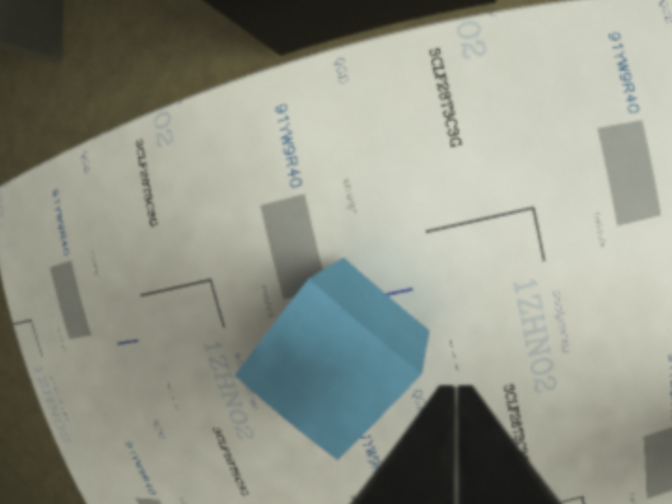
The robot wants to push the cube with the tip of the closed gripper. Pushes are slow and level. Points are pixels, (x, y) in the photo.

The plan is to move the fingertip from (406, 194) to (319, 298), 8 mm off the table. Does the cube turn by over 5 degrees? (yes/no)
yes
